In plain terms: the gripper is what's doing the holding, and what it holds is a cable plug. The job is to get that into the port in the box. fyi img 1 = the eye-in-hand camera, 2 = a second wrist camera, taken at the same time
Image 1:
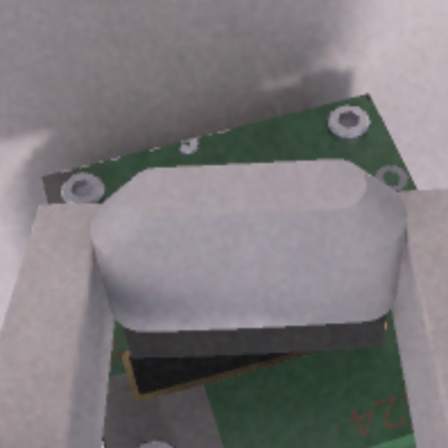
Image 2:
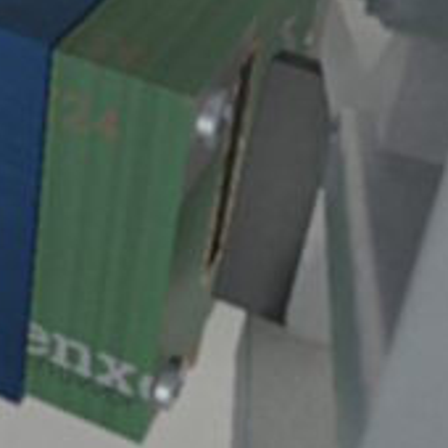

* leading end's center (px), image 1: (255, 337)
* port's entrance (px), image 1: (255, 342)
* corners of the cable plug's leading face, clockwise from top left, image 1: (132, 323), (378, 312), (382, 347), (131, 359)
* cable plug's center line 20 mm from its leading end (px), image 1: (250, 254)
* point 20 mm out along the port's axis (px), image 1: (250, 262)
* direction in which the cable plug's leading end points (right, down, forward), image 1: [0.05, 0.71, 0.70]
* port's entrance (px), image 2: (229, 165)
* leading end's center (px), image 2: (245, 173)
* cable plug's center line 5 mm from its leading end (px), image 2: (282, 186)
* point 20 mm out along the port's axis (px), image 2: (381, 220)
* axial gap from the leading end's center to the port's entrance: 2.2 mm
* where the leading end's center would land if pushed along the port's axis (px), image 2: (229, 167)
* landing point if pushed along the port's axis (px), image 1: (256, 344)

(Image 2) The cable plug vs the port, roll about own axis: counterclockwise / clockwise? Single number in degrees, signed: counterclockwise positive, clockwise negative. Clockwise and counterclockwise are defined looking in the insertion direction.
-15

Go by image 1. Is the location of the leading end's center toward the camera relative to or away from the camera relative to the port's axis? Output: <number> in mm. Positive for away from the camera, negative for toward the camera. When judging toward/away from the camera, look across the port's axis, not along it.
-0.3

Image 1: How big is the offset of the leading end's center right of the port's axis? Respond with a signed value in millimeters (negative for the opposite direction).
0.1
